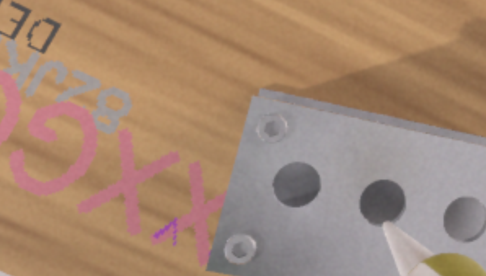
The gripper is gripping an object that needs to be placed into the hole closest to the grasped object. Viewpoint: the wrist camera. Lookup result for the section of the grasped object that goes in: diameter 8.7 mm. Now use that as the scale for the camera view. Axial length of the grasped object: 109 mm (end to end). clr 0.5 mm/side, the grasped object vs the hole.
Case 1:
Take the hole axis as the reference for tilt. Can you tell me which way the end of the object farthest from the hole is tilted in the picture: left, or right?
Right
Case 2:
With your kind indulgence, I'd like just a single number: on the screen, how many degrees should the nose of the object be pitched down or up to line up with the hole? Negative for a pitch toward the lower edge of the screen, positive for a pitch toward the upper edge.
-3.3°
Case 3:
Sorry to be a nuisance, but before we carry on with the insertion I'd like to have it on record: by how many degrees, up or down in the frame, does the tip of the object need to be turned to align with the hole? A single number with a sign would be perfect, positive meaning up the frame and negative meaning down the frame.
-3.3°
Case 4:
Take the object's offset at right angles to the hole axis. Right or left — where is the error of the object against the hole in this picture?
Left
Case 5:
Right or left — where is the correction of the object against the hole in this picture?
Right
